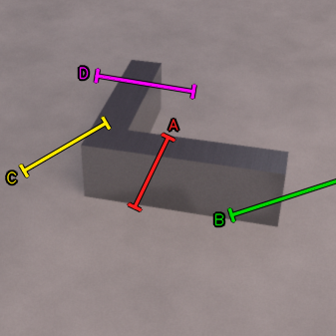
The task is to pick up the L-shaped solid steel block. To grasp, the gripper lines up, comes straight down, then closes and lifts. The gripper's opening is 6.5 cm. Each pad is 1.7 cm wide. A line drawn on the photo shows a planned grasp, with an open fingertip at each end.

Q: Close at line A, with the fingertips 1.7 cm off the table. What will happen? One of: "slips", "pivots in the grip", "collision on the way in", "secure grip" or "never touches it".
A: secure grip
